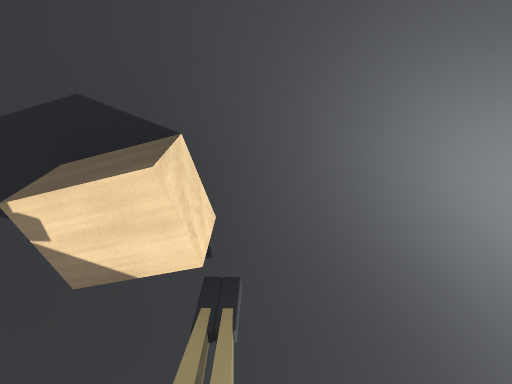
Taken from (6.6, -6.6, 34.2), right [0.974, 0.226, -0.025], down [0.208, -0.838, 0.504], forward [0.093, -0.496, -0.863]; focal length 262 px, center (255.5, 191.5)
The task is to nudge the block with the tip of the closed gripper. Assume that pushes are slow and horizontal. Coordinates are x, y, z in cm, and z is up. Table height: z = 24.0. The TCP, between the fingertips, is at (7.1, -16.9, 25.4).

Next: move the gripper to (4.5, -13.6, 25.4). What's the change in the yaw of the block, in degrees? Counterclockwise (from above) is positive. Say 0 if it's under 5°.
17

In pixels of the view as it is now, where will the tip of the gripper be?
(174, 218)

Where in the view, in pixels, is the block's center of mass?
(126, 212)
